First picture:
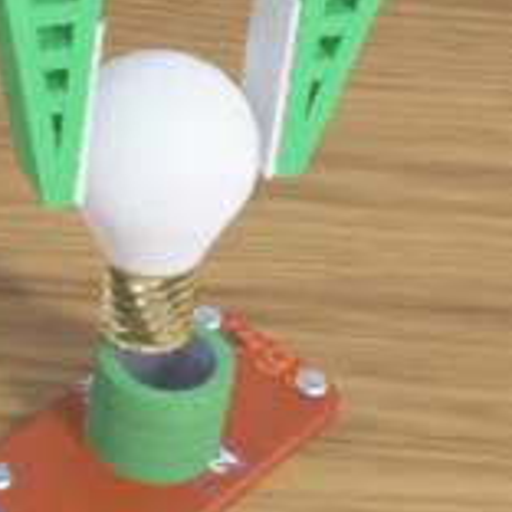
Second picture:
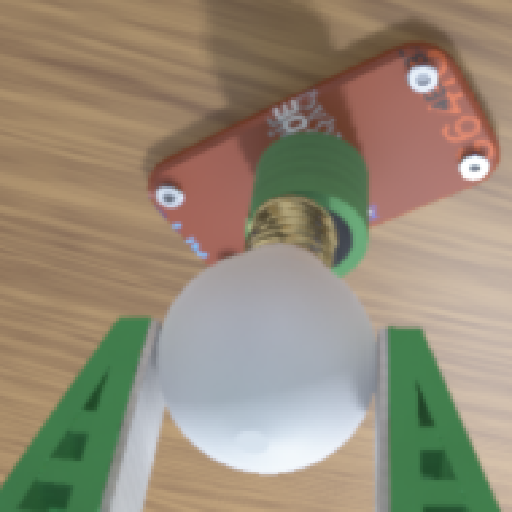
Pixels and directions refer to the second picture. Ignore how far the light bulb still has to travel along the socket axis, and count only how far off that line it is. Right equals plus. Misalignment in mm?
-2 mm

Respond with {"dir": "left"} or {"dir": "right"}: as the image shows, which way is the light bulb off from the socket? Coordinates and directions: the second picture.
{"dir": "left"}

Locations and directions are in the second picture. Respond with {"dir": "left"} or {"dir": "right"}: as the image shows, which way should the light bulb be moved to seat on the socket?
{"dir": "right"}

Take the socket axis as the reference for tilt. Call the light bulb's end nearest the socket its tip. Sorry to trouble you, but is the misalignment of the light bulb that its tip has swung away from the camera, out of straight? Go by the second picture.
Yes

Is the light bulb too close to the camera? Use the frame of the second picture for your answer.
Yes.

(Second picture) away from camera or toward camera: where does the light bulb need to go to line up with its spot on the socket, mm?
away from camera, 4 mm

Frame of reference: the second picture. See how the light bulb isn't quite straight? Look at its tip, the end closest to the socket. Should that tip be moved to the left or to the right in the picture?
Left

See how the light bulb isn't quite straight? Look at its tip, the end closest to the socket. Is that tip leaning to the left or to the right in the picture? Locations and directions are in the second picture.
Right

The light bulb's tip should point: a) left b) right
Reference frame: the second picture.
a
